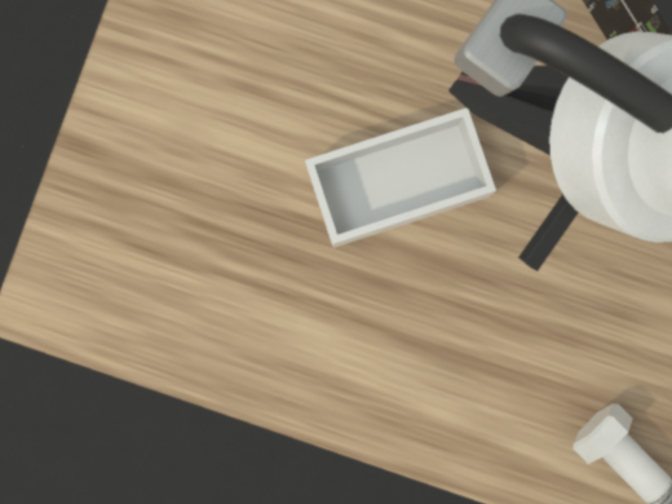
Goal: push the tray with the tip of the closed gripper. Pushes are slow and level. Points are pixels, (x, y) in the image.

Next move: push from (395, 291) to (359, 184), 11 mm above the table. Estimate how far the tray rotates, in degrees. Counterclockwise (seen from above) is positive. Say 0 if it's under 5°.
-35
